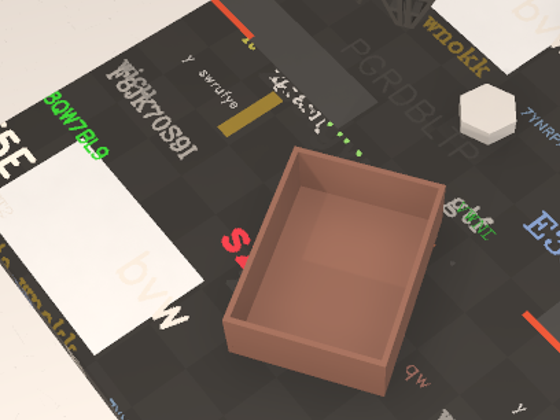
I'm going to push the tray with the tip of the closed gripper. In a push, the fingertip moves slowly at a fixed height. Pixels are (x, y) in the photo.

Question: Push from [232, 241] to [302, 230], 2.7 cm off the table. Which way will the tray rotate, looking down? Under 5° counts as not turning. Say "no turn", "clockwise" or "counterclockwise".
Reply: clockwise
